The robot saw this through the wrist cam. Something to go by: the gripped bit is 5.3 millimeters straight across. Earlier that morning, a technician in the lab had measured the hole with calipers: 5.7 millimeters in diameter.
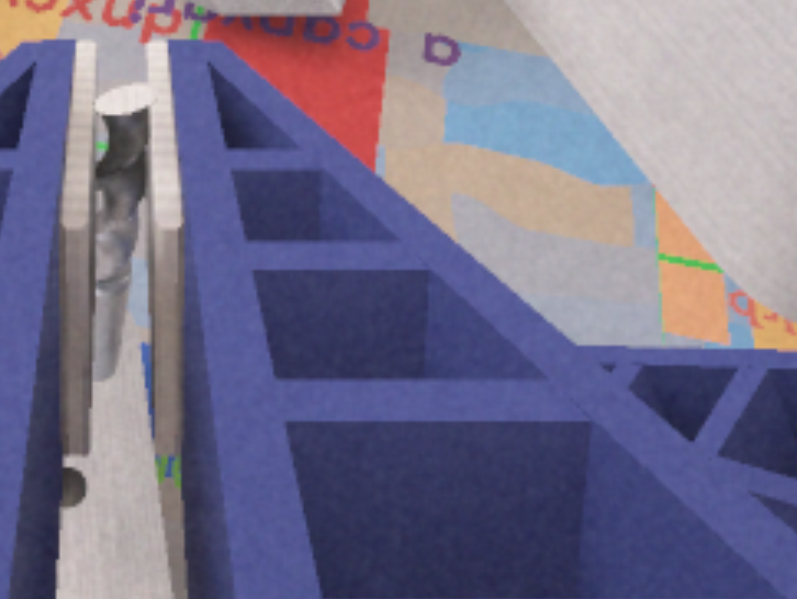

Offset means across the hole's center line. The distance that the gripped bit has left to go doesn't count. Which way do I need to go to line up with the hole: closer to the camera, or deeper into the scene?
Closer to the camera.
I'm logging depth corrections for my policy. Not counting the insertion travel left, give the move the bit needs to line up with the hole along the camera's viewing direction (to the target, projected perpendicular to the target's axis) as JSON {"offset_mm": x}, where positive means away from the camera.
{"offset_mm": -0.9}
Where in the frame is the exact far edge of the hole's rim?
(66, 467)
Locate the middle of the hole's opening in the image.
(67, 487)
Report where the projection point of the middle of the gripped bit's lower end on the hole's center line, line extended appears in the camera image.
(58, 371)
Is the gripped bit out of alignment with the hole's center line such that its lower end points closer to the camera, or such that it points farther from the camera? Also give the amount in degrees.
farther, 9°
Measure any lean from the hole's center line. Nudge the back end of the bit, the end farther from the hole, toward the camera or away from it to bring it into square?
Away from it
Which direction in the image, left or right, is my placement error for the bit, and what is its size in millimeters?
Right, 4.9 mm
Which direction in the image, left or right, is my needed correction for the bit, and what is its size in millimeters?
Left, 4.9 mm
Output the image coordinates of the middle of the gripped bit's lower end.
(97, 361)
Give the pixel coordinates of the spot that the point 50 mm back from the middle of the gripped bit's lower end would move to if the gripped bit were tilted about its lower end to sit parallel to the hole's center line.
(90, 134)
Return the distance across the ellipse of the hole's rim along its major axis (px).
41 px
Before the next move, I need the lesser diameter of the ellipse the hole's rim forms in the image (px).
39 px
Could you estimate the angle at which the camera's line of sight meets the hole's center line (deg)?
20°
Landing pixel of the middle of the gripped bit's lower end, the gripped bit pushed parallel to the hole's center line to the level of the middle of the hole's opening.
(100, 478)
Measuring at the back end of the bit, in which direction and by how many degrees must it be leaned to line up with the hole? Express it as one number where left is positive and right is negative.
+2°
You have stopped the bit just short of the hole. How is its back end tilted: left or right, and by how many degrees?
Right, 2°
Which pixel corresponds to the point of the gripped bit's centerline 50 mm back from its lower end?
(113, 211)
